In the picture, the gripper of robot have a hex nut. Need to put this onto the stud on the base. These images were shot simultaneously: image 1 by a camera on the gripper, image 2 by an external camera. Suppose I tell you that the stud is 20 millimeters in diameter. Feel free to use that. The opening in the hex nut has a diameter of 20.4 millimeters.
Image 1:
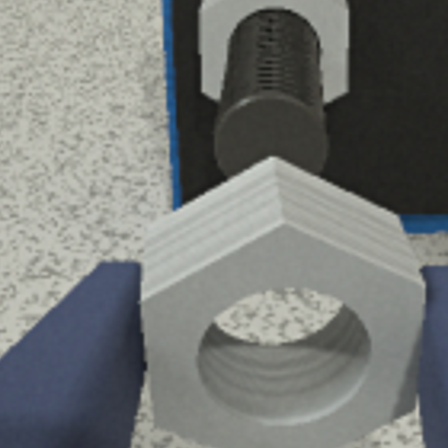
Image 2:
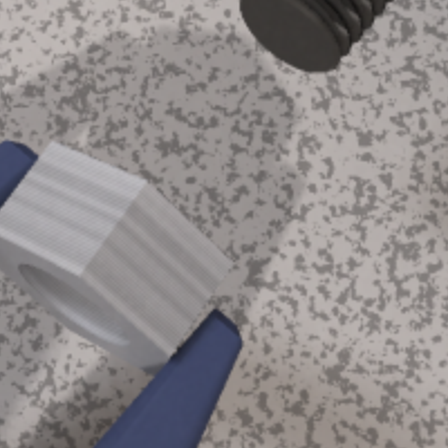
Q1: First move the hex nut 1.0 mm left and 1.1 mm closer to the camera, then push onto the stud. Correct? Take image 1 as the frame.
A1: No. Swing the hex nut's back end 5° left, pivoting on its leading end. Then make that move, and push it straight on.
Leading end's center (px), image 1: (273, 281)
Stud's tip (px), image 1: (270, 147)
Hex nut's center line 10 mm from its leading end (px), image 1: (280, 326)
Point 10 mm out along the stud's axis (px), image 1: (269, 174)
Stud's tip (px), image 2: (285, 33)
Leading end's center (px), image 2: (136, 217)
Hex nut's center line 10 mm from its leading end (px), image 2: (100, 268)
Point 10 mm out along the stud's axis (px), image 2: (248, 76)
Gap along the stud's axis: 39.5 mm
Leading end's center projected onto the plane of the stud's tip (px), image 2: (288, 39)
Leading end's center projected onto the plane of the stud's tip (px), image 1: (276, 153)
